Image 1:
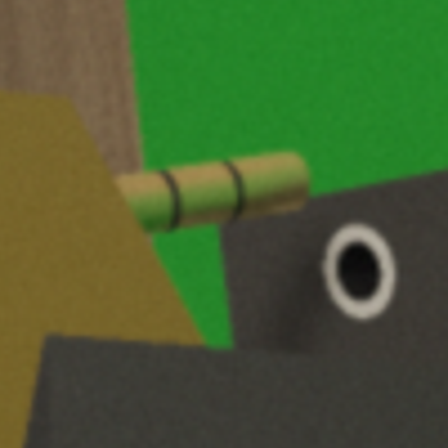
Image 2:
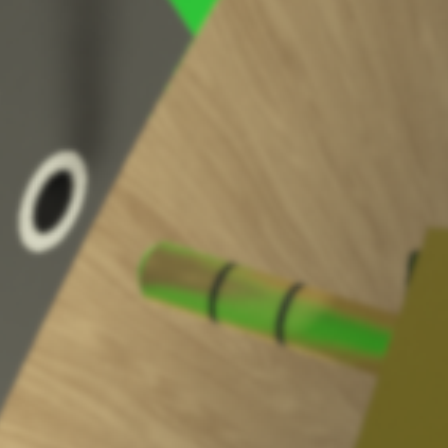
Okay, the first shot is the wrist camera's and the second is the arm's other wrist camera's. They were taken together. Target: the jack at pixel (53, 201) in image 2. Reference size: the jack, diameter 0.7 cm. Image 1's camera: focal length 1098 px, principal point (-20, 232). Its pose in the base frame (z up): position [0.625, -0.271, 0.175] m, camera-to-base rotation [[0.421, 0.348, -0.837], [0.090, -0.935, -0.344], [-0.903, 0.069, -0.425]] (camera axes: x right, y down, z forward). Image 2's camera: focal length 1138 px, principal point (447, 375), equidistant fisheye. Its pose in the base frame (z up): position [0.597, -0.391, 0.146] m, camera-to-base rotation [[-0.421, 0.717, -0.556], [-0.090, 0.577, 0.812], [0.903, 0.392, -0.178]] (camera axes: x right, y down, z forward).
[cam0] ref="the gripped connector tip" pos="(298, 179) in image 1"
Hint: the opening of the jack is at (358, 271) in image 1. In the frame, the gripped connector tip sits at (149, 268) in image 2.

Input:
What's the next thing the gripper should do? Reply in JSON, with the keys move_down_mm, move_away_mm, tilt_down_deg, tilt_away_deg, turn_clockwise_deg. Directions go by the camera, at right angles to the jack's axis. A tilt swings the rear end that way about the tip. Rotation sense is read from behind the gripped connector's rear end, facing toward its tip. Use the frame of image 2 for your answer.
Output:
{"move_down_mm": -2.3, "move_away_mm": -10.2, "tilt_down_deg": 5, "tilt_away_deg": 3, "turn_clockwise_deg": 0}
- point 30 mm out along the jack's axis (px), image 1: (128, 297)
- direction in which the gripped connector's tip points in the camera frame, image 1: [0.92, -0.15, 0.35]
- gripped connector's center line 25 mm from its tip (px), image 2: (369, 339)
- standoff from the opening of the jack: 7.7 mm
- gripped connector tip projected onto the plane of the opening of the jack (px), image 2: (90, 242)
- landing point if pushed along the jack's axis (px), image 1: (352, 176)
